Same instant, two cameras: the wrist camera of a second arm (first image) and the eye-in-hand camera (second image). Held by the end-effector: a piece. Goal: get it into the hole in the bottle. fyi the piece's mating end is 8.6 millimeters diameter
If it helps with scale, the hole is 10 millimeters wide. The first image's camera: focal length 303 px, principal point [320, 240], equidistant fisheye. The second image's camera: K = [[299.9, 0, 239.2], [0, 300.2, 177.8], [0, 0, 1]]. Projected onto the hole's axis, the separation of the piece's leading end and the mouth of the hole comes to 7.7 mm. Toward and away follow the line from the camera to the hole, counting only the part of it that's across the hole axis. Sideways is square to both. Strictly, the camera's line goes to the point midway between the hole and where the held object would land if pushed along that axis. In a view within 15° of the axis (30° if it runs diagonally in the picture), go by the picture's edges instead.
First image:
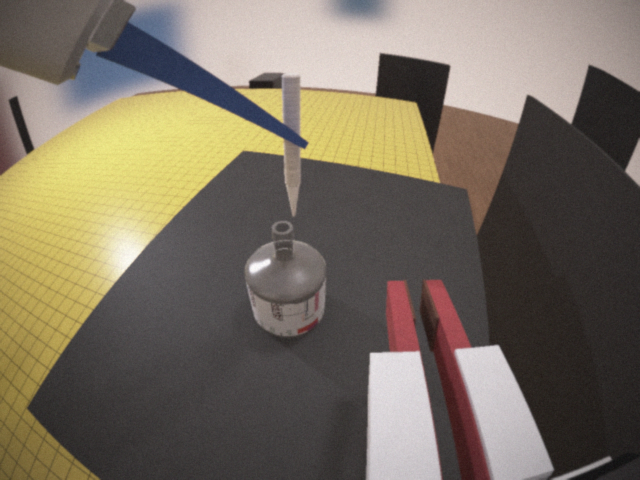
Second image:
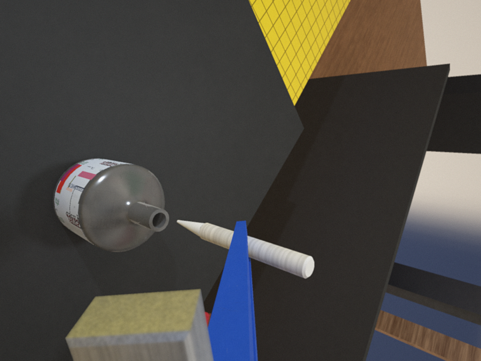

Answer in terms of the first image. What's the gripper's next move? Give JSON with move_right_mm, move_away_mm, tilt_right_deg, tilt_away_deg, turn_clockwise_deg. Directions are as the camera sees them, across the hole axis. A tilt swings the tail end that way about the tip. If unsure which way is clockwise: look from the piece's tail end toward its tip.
{"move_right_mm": -8.3, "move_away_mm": -2.6, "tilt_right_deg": 0, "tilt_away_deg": 0, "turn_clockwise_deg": 0}
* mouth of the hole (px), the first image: [282, 227]
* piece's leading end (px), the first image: [293, 215]
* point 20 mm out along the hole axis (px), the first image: [280, 203]
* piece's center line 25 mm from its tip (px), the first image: [292, 184]
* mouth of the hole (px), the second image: [159, 220]
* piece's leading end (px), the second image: [177, 221]
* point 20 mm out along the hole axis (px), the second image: [178, 227]
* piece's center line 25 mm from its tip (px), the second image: [204, 230]
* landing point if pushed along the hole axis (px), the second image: [170, 218]
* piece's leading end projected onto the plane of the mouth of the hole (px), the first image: [294, 224]
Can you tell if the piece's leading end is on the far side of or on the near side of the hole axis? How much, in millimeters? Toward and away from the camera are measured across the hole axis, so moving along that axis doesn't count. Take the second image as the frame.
8.0 mm to the far side
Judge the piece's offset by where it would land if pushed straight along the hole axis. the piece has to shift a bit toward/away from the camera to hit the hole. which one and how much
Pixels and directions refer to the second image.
toward, 8.0 mm
